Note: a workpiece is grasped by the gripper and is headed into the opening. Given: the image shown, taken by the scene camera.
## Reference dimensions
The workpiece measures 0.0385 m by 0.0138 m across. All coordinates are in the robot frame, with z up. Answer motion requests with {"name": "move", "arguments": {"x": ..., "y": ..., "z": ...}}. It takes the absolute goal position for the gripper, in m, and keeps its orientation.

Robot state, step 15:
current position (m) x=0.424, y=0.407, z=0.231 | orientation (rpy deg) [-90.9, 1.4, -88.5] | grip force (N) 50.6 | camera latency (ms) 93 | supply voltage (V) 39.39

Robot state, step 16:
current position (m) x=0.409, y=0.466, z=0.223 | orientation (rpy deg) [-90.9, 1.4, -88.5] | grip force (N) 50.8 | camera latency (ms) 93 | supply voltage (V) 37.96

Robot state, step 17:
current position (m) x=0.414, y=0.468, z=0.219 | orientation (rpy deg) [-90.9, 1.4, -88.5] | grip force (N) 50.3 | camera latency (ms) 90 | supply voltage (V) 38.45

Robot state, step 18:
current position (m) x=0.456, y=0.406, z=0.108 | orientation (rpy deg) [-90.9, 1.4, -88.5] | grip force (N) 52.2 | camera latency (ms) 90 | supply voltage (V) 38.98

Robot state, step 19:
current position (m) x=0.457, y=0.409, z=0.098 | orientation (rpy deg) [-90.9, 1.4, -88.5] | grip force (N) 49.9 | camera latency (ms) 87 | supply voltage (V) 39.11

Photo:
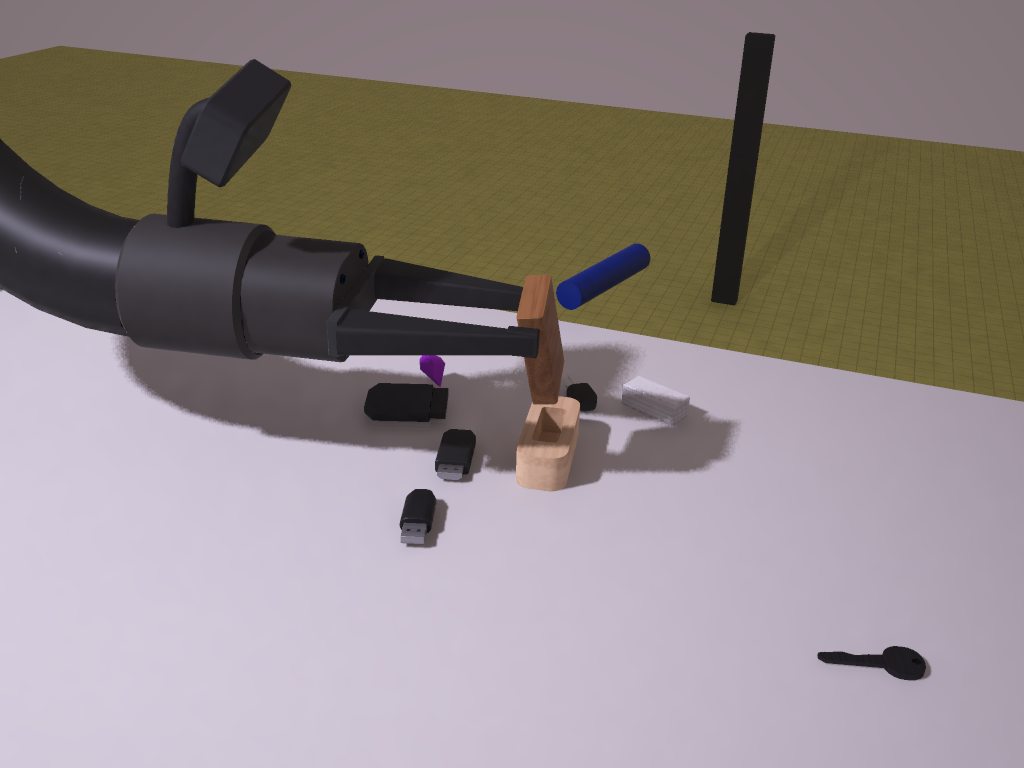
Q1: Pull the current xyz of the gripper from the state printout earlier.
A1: x=0.457, y=0.409, z=0.098
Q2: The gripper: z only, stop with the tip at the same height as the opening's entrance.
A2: {"name": "move", "arguments": {"x": 0.457, "y": 0.409, "z": 0.062}}
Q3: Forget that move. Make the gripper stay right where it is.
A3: {"name": "move", "arguments": {"x": 0.457, "y": 0.409, "z": 0.098}}
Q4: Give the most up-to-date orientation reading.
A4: [-90.9, 1.4, -88.5]
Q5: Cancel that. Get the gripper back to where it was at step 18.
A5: {"name": "move", "arguments": {"x": 0.456, "y": 0.406, "z": 0.108}}
